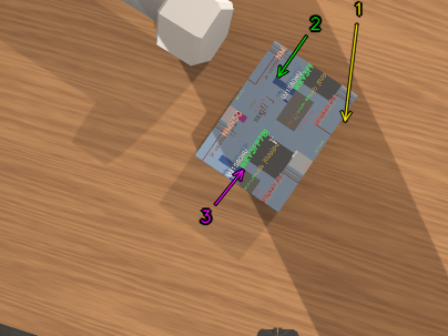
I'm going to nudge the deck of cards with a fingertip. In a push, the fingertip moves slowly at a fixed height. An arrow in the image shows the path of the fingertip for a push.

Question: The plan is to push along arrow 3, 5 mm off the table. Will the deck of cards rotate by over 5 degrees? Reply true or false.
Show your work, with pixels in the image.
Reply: The push goes from (215, 204) to (242, 170).
In the image, it goes mostly up.
The center of mass is at (276, 128).
The push's line passes through the center of mass.
Pushing up, through the center of mass, slides it with almost no turn.
Answer: false
